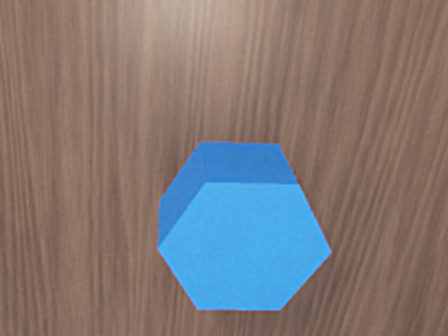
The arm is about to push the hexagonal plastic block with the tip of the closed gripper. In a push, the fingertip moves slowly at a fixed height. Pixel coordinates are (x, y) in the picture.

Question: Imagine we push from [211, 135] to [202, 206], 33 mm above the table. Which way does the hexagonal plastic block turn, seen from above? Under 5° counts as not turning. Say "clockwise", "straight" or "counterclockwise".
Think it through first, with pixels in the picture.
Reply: In the picture, it goes mostly down.
The center of mass is at [239, 224]. Projected to the push's height, it's at [242, 237].
The push's line passes left of the center of mass.
Pushing down, left of the center of mass, turns it counterclockwise.
Answer: counterclockwise
